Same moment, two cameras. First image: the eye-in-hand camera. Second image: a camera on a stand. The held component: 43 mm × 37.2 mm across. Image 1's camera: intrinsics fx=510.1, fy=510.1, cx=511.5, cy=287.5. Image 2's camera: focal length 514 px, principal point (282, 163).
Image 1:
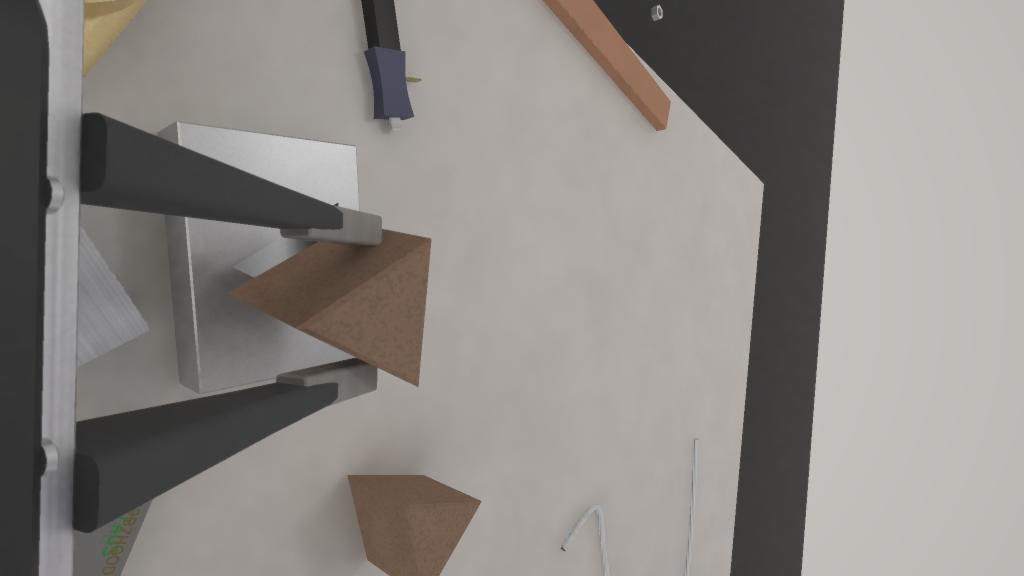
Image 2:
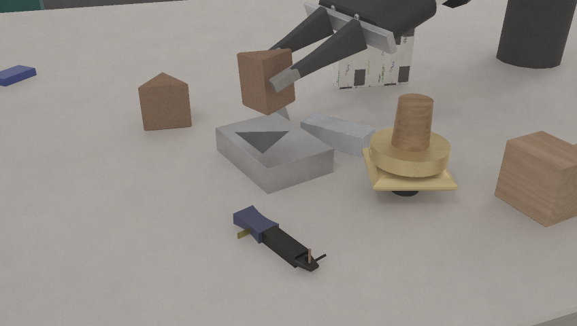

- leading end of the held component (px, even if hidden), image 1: (310, 288)
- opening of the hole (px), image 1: (309, 263)
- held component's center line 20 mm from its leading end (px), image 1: (343, 301)
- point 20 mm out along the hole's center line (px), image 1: (338, 263)
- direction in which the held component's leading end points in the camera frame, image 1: [-0.74, -0.19, 0.64]
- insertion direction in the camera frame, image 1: [-0.74, -0.04, 0.67]
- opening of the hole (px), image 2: (262, 138)
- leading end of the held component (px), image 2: (268, 107)
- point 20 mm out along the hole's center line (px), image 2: (261, 115)
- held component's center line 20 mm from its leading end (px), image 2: (266, 82)
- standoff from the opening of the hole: 21.3 mm
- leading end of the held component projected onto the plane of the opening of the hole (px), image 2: (269, 132)
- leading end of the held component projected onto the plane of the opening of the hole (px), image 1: (280, 286)
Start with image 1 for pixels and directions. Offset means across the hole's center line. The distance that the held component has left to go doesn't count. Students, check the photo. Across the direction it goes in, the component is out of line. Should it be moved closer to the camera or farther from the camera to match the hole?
Farther
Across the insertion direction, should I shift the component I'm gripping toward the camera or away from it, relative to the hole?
I should shift it away from the camera.
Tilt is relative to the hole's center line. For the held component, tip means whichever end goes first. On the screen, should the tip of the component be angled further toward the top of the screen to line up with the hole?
No
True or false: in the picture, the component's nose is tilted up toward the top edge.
True
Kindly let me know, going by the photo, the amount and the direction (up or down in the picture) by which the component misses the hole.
Down, 8.4 mm
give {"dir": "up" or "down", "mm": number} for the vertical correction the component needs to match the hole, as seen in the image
{"dir": "up", "mm": 8.4}
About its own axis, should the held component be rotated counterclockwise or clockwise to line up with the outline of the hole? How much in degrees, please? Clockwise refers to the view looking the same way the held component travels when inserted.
2° counterclockwise
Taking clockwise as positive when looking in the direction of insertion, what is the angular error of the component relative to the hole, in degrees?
2°
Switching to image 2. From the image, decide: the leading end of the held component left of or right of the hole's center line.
right
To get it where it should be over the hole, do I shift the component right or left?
left
